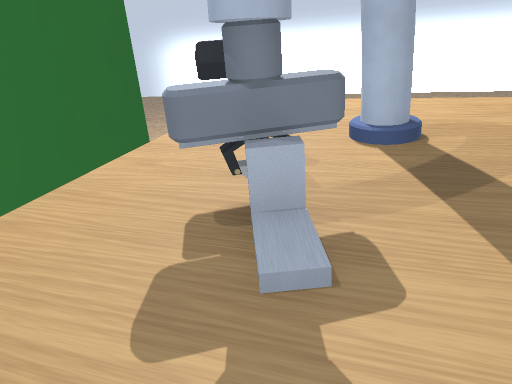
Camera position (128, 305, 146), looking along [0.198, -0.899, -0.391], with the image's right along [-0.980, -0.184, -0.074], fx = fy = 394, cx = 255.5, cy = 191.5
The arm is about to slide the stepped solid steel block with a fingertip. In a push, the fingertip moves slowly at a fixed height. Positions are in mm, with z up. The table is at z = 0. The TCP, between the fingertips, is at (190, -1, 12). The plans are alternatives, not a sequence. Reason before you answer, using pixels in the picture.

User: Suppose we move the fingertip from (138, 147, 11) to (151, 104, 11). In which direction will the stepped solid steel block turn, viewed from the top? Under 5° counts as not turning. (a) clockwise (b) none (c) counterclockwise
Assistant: Center of mass: (280, 207)
Path: (314, 312) to (297, 263)
The line of the push goes through the center of mass.
That leaves almost no lever to turn it.
Answer: b

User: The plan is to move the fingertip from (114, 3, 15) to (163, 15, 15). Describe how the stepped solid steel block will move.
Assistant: Center of mass: (280, 207)
Path: (353, 191) to (291, 197)
Looking along the push, its line passes 29 mm right of the center of mass.
Pushing on the right turns it counterclockwise.
Answer: It slides, and turns counterclockwise by about 35° (seen from above).

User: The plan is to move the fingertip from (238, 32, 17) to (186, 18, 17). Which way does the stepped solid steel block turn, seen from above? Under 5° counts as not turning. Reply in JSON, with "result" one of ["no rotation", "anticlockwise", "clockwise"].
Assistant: Center of mass: (280, 207)
Path: (196, 202) to (262, 196)
Looking along the push, its line passes 32 mm left of the center of mass.
Pushing on the left turns it clockwise.
Answer: {"result": "clockwise"}
